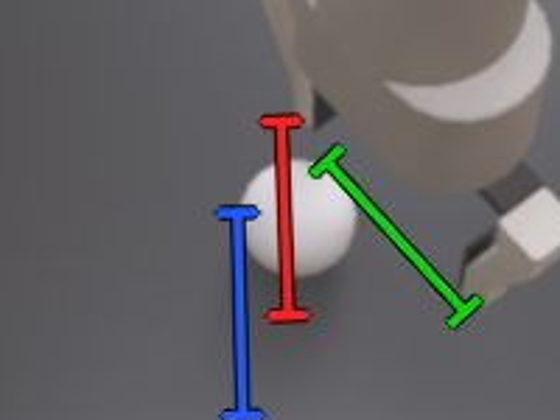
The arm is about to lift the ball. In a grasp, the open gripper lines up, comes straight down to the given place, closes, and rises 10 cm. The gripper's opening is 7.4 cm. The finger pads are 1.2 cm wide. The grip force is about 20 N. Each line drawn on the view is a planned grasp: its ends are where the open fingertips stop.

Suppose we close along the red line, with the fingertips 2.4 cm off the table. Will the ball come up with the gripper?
Yes
